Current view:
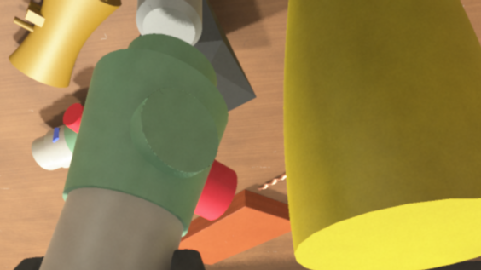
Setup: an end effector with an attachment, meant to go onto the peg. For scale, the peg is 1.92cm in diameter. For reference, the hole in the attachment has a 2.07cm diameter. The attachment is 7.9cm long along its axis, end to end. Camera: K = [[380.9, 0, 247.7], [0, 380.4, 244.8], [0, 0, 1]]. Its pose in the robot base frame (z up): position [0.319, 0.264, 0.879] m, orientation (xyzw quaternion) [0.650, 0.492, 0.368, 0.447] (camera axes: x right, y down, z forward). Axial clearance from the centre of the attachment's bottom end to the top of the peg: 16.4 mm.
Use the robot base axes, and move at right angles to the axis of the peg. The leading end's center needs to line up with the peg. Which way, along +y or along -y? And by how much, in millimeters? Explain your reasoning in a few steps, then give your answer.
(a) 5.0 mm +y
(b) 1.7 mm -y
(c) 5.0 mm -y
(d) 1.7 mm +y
Move right ≈ -1.3 mm, along [0.45, 0.89, 0.00]
Move farther from the camera ≈ 1.2 mm, along [0.89, -0.45, 0.00]
y: -1.3 × 0.89 + 1.2 × -0.45 = -1.7 mm
Answer: b

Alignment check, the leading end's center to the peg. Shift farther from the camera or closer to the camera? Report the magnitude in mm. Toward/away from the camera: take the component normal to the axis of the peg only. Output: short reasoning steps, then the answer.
Leading end at (172, 72), peg at (169, 30)
Gap along the axis ≈ 16.4 mm
Pushed straight on, it lands at (173, 27)
Its miss has a component of 3.5 px closer to the camera
Scale that way ≈ 2.88 px/mm
Offset = 3.5 / 2.88 = 1.2 mm
Answer: 1.2 mm farther

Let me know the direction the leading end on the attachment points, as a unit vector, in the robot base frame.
[0.05, 0.21, -0.98]

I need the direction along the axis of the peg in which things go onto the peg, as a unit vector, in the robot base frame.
[0.00, 0.00, -1.00]

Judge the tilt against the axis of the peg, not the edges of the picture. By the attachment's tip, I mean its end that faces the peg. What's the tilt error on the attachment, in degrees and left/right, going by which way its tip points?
12° right

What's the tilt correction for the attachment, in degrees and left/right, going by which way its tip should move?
12° left

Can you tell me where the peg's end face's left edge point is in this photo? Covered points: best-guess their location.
(142, 26)

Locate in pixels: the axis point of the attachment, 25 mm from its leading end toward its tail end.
(148, 147)

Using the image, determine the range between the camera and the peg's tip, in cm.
13.2 cm

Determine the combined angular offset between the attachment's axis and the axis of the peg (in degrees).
13
